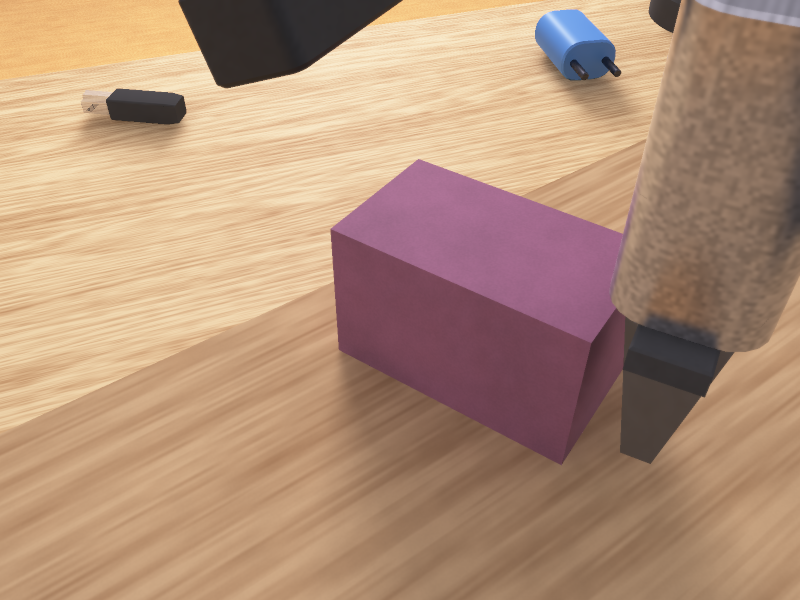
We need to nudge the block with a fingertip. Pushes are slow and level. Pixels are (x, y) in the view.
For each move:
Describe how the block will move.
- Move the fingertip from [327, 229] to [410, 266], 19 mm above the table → It slides along with almost no turn.
